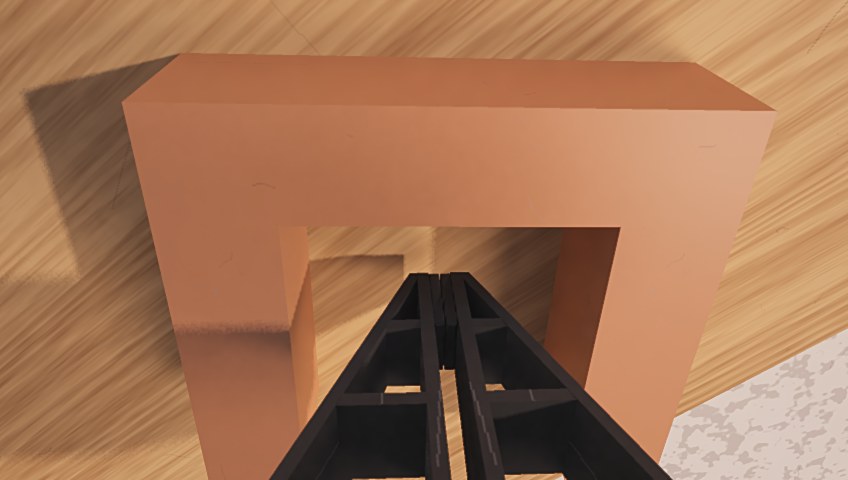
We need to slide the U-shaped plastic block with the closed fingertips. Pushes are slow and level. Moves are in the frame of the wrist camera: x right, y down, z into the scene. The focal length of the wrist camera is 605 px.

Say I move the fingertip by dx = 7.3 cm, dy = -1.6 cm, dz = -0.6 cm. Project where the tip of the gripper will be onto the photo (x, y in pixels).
(773, 223)

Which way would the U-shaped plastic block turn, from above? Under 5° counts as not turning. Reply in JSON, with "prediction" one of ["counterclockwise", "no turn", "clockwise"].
{"prediction": "counterclockwise"}

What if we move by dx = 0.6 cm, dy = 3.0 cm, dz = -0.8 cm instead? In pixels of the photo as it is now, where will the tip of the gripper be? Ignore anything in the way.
(468, 438)

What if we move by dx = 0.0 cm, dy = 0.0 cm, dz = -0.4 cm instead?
(438, 295)

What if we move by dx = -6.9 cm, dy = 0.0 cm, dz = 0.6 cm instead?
(150, 292)

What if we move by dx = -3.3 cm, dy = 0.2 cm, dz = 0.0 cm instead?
(294, 304)

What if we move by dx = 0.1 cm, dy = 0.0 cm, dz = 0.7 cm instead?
(441, 292)
